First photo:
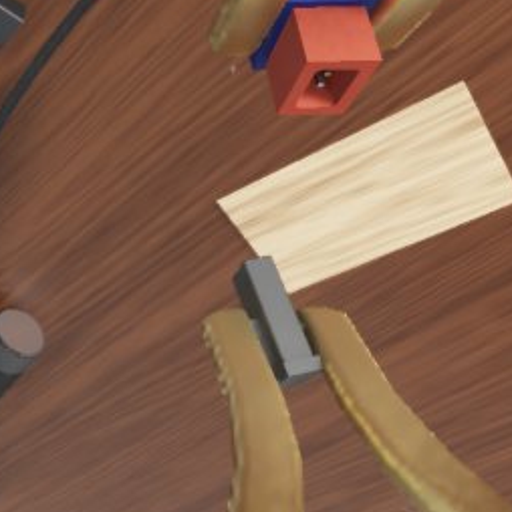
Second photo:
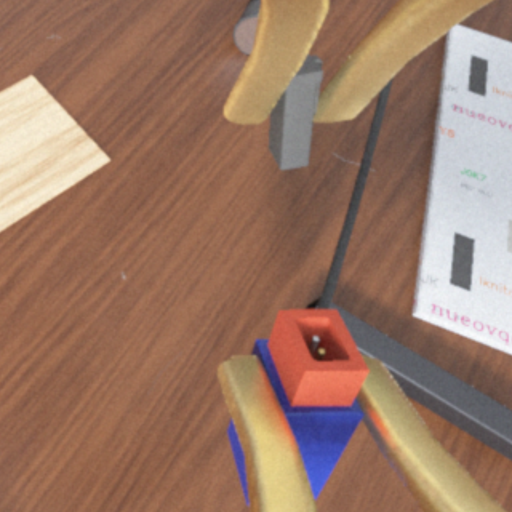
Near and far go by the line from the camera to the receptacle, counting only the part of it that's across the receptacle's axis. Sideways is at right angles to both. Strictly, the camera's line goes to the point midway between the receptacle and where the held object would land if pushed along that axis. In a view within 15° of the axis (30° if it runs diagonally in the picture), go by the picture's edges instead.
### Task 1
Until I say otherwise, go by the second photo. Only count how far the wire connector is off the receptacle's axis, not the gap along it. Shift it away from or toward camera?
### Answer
Toward
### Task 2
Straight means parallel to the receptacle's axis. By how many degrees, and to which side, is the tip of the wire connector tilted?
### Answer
8° to the right
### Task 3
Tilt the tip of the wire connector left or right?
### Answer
Left
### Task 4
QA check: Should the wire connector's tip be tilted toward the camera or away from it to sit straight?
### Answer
The tip should be tilted 7° toward the camera.
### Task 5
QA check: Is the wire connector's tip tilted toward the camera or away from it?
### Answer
The tip is tilted 7° away from the camera.
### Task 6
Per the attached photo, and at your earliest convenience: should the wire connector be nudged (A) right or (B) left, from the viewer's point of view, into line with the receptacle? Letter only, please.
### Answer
A
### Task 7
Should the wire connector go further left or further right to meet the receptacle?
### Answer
right
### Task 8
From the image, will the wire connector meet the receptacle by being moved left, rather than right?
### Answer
No
